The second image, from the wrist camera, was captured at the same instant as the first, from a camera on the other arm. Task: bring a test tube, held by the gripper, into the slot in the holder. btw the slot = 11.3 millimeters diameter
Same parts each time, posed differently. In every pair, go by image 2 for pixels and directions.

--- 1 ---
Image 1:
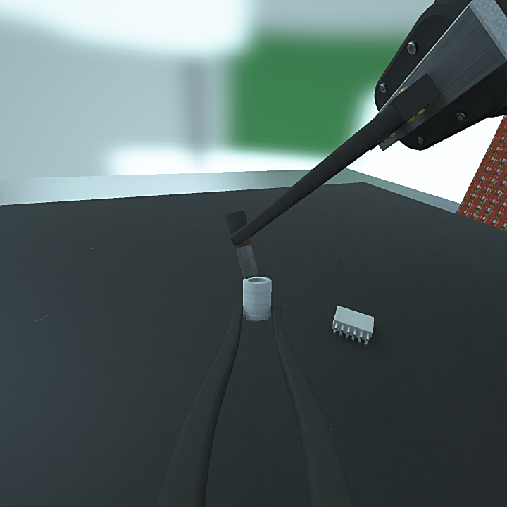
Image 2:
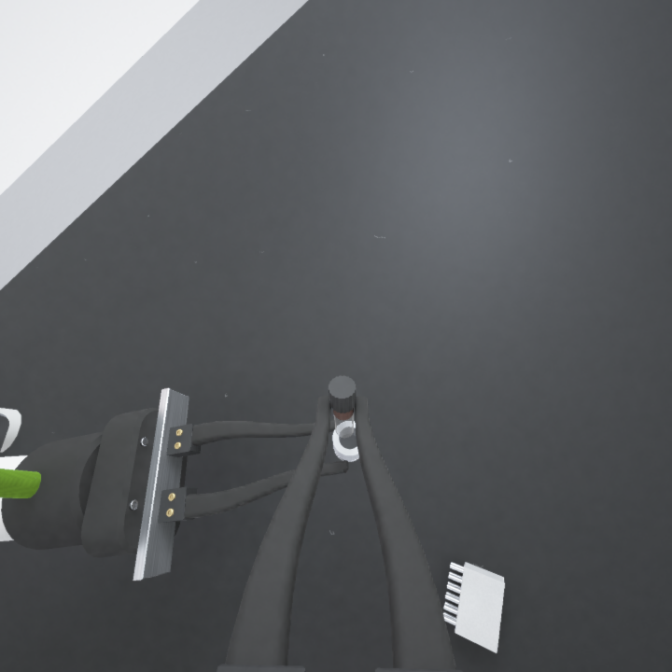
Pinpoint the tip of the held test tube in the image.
(344, 430)
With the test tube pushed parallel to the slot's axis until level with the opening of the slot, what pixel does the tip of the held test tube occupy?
(344, 431)
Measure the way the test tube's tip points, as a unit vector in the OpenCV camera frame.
[0.04, 0.68, 0.74]

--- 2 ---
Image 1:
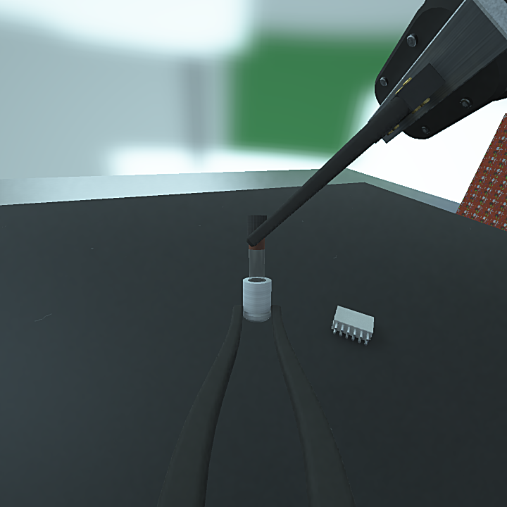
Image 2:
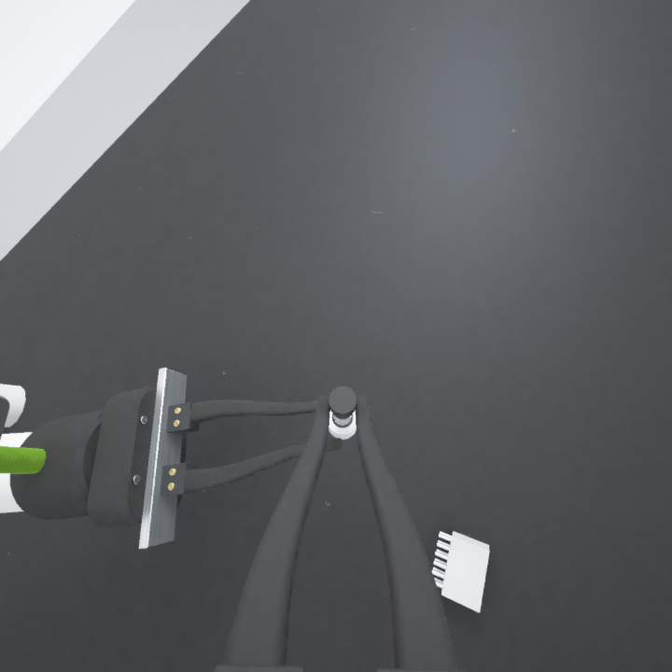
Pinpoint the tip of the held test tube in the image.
(342, 416)
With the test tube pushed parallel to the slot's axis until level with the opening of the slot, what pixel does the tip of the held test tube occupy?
(342, 416)
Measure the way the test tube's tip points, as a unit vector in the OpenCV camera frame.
[0.01, 0.40, 0.92]
